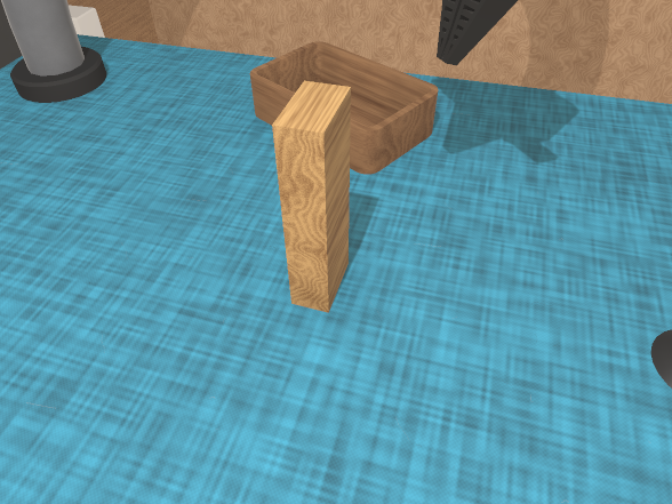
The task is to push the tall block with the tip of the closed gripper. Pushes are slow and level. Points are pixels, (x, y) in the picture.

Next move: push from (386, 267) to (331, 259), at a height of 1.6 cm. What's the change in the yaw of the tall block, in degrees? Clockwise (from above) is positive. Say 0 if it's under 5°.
-28
